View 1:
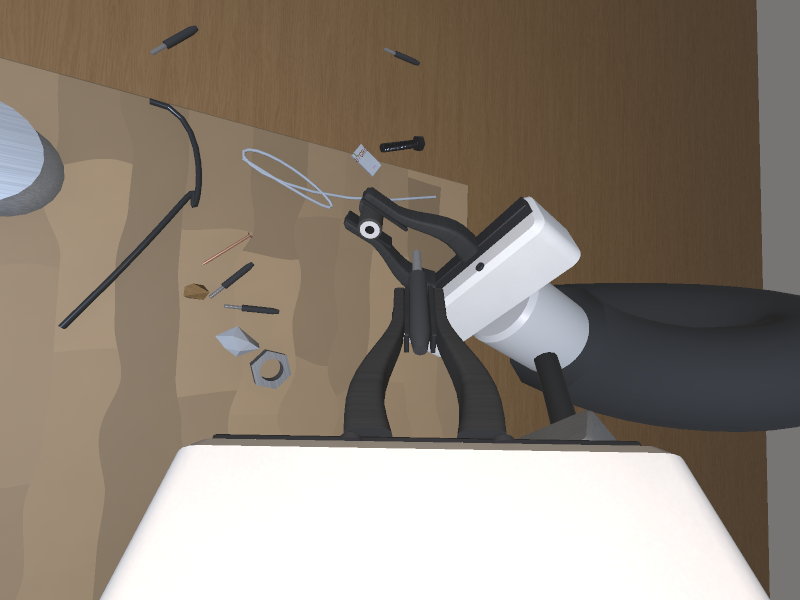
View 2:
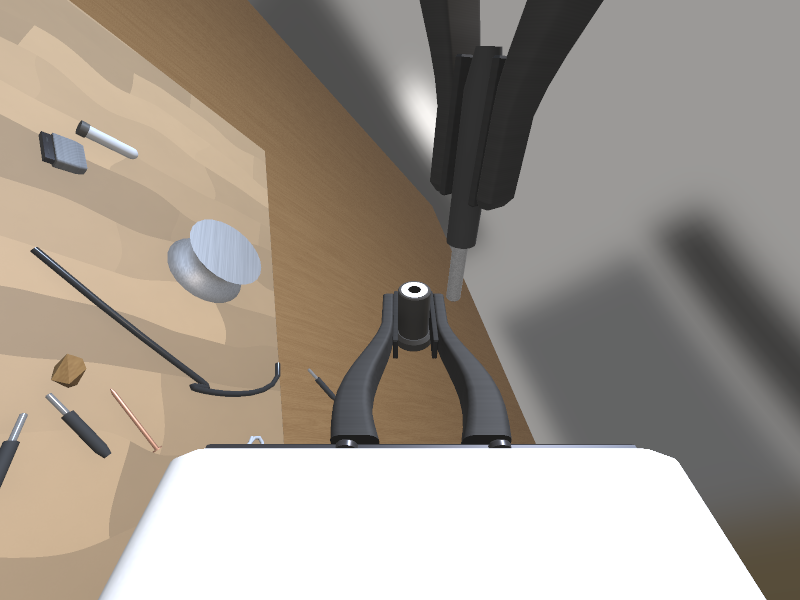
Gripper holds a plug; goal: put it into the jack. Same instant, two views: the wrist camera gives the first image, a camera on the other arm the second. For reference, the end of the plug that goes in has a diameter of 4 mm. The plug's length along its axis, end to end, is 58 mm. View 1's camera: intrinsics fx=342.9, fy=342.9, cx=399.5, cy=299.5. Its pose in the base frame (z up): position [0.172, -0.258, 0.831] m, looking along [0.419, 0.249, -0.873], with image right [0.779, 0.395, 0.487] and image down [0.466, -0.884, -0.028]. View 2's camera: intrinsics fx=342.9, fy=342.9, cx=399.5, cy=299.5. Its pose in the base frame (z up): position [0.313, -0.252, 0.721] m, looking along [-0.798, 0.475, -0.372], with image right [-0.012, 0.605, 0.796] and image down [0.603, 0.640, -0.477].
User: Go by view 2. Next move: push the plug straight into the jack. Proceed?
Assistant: No. Shift the plug 12 mm left and 19 mm farther from the camera. Then slide it straight in.
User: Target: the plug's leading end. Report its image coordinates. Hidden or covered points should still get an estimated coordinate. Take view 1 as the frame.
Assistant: [416, 252]
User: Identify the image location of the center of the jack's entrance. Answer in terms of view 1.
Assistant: [369, 229]
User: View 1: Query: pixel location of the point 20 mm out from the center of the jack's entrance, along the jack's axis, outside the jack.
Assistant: [365, 254]
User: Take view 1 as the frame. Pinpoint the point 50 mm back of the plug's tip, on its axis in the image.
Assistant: [419, 332]
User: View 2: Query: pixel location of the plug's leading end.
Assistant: [452, 298]
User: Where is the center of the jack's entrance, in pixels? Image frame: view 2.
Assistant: [414, 289]
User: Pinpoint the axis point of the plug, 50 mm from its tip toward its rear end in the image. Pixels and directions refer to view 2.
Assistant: [481, 97]
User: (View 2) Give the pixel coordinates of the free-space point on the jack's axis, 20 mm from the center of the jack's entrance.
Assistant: [416, 238]
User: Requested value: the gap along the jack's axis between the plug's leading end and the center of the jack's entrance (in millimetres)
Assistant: 11 mm
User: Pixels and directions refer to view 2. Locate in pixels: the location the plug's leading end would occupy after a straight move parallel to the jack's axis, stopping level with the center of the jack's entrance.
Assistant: [449, 328]
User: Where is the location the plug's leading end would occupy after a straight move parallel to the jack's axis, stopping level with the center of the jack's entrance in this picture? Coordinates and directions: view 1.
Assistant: [416, 238]
